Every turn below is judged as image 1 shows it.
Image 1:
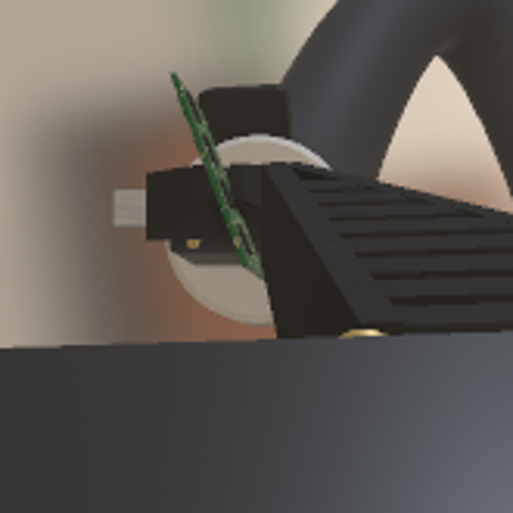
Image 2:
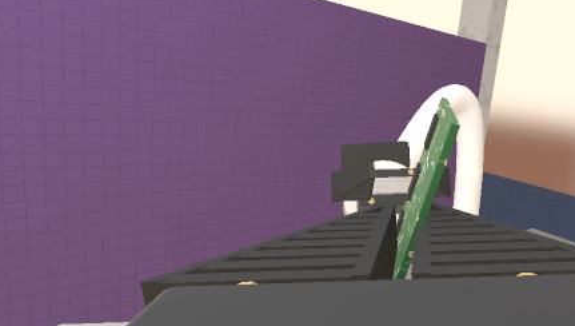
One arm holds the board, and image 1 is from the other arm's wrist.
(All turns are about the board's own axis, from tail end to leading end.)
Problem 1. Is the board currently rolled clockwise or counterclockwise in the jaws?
counterclockwise
